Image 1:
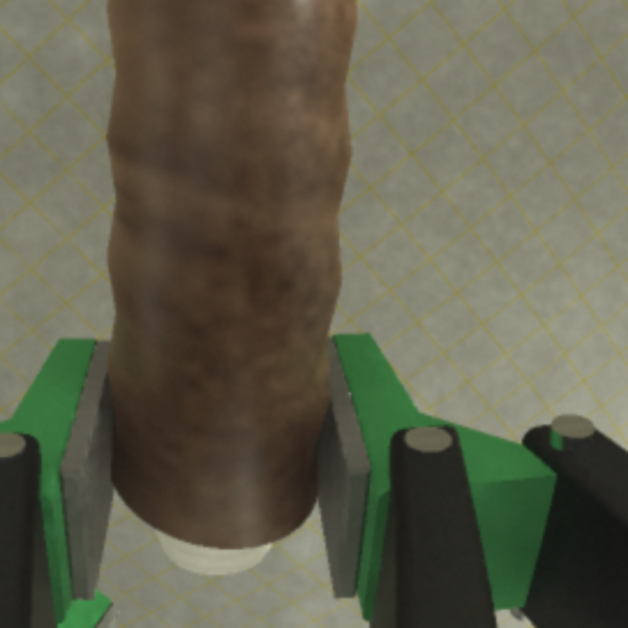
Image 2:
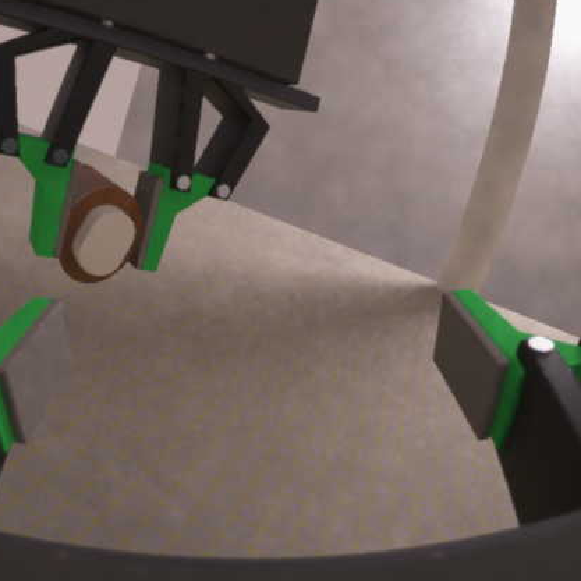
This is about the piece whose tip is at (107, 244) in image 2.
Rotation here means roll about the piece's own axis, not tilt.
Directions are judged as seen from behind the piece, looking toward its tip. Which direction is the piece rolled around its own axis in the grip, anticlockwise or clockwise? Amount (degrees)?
17 degrees anticlockwise
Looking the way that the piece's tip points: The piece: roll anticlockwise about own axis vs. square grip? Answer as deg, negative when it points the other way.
17
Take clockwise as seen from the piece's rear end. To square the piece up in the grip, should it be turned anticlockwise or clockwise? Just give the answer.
clockwise
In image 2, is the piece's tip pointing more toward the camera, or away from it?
toward
